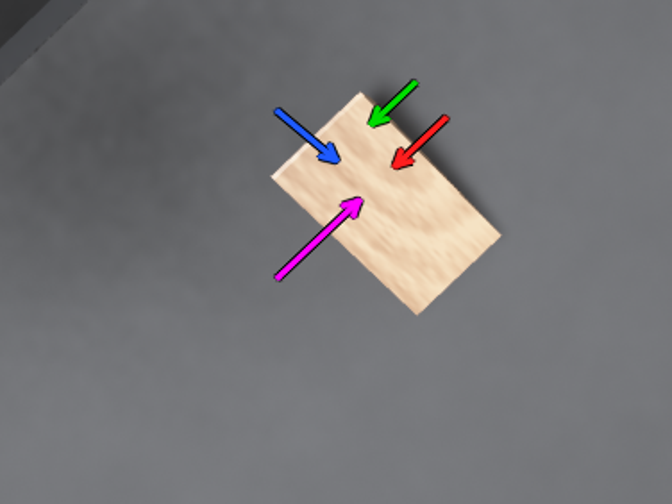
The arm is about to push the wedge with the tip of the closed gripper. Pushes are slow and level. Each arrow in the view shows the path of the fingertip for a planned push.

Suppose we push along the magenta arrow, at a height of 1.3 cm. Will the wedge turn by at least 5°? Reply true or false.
false
